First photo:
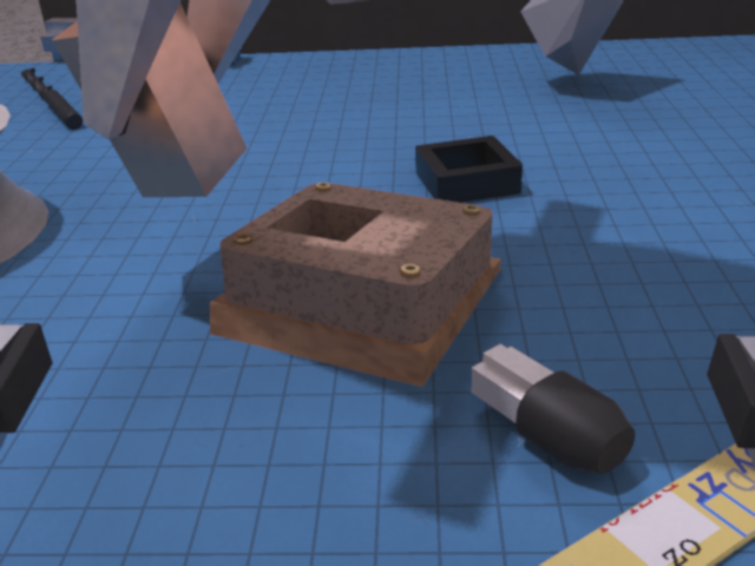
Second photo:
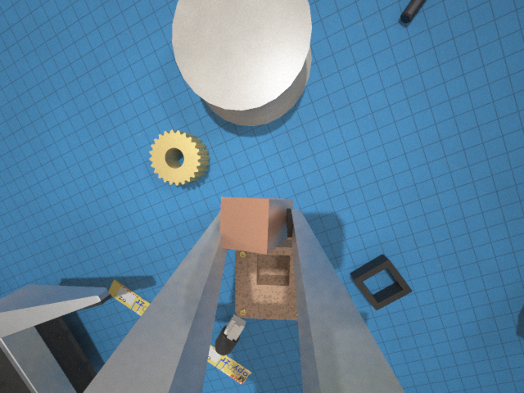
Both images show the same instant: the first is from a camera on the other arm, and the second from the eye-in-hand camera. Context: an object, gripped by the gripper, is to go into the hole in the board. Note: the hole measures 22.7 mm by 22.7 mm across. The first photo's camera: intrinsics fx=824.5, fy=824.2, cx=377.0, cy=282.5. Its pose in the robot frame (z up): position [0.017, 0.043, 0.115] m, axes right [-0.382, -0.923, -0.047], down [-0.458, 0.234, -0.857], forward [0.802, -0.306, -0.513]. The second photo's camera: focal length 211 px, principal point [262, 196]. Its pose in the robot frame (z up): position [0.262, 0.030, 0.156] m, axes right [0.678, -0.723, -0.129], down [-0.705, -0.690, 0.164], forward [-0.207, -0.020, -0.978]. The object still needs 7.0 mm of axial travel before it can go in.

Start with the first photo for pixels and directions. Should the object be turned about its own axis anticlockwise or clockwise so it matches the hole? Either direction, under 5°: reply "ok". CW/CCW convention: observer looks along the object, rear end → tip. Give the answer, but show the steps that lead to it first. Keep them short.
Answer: Across its tip, its midline runs from [173, 197] to [215, 149]
Matched to the hole, that would run from [173, 197] to [215, 149]
So it's rolled about 0°
Answer: ok

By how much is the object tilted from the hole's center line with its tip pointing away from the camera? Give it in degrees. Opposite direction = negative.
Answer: 10

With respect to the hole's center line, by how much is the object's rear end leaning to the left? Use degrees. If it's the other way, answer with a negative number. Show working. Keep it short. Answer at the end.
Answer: Tip at [195, 172]
20 mm back along its center line: [162, 109]
If it were straight, that would be at [187, 100]
The difference has a component of 24.2 px to the left
At about 3.9 px/mm, that's 24.2 / 3.9 = 6.2 mm
Its rear end leans asin(6.2 / 20) = 18° that way, so its tip points to the right
Answer: 18

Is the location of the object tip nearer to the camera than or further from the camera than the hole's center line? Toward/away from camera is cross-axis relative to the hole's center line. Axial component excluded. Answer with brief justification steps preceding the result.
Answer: The first photo: tip at [195, 172], hole at [326, 219]
The second photo: tip at [275, 216], hole at [273, 270]
Let g be the gap along the axis, d the offset away from the first photo's camera, and s the offset to the right in the first photo
s ≈ -33.5 mm
In the first photo it looks 14.0 mm out along the axis: 0.93 g + 0.37 d + 0.03 s = 14.0
In the second photo it looks 2.0 mm across the axis (right is positive): 0.85 d + 0.53 s = 2.0
Solving: g = 6.9 mm, d = 23.2 mm
Answer: Further
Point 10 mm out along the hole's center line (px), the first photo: [324, 182]
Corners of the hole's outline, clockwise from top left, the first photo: [265, 227], [309, 198], [384, 211], [344, 242]
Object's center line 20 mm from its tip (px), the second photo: [264, 218]
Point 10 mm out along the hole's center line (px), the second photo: [273, 278]
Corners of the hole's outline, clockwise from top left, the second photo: [257, 254], [290, 255], [289, 285], [256, 284]
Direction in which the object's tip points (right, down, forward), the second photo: [0.35, 0.01, 0.94]
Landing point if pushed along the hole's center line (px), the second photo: [274, 213]
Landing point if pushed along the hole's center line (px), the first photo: [198, 196]
